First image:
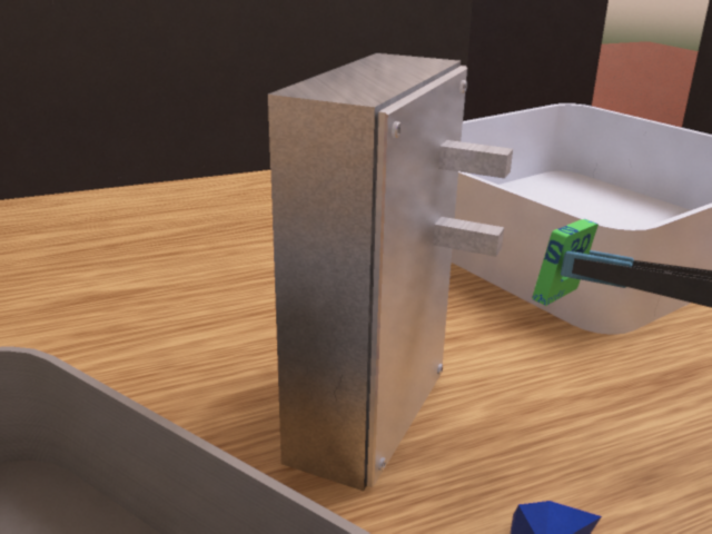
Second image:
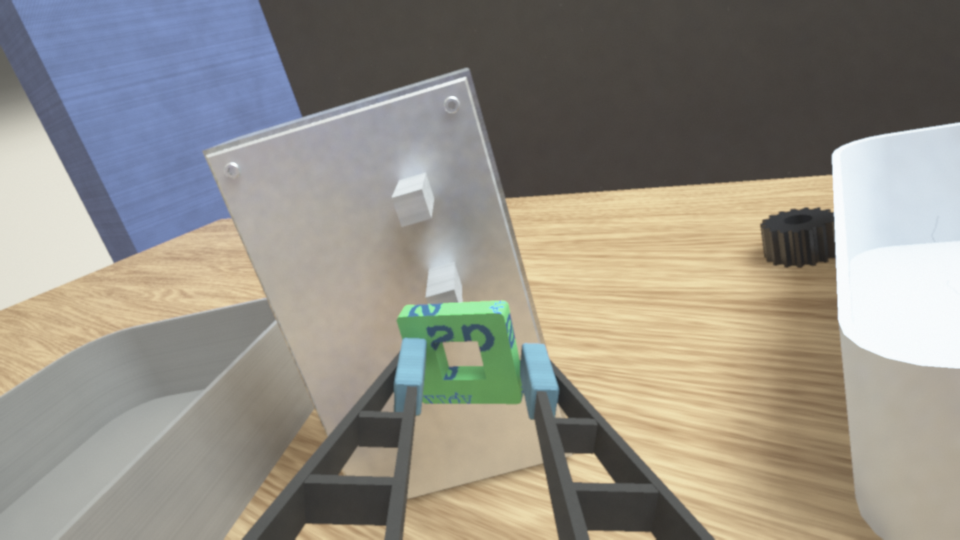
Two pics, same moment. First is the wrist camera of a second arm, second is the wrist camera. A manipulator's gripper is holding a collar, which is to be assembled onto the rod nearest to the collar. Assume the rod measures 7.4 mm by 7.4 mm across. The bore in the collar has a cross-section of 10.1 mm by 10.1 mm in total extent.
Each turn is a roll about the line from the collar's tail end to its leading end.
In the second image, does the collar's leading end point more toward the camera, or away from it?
Away
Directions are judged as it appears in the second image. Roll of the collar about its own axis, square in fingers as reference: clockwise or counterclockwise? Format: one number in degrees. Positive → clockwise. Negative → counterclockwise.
-16
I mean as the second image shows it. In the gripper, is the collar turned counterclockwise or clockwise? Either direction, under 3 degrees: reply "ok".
Counterclockwise
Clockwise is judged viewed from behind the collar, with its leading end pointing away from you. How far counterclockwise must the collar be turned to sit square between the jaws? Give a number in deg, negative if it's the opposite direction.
-16
